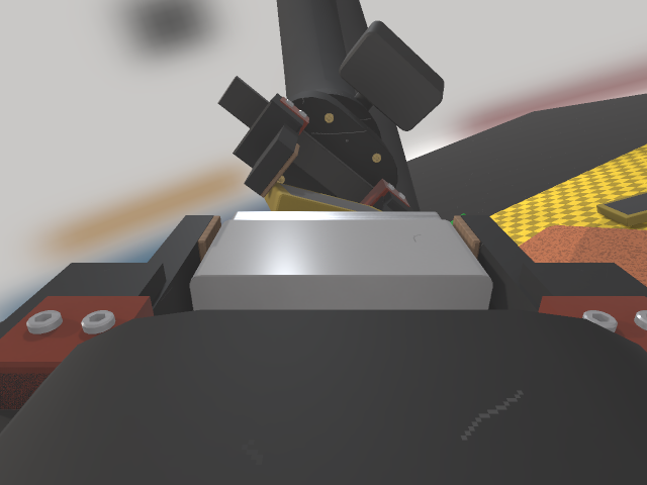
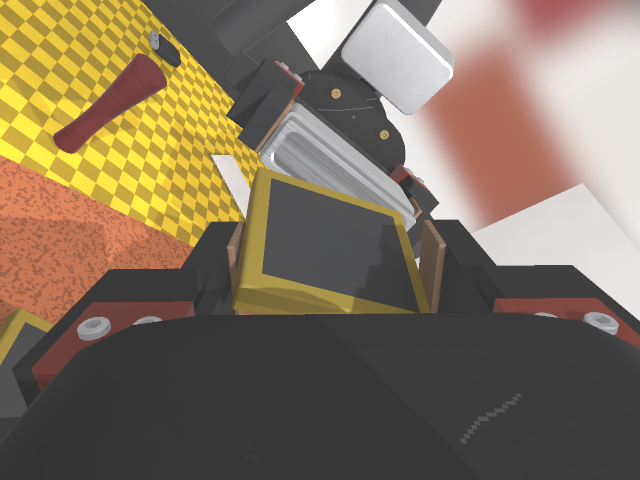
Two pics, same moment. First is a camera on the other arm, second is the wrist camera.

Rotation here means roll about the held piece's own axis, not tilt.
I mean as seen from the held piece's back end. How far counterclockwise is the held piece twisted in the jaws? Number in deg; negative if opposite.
-22.7
